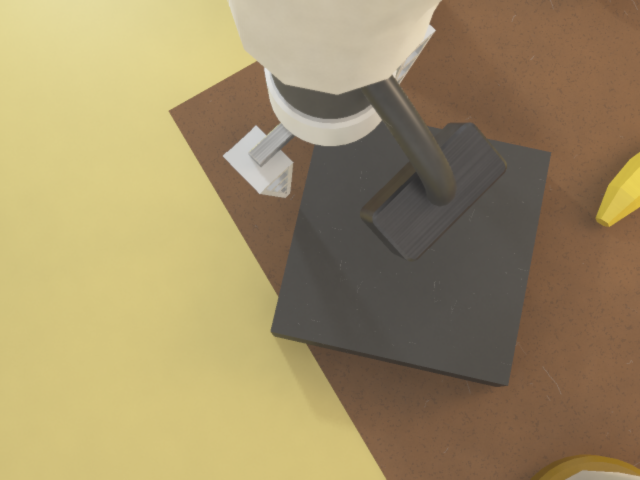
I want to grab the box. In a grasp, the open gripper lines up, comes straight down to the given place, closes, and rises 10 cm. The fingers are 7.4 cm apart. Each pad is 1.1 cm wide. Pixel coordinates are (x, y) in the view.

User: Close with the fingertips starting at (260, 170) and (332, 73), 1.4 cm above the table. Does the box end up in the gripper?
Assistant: No
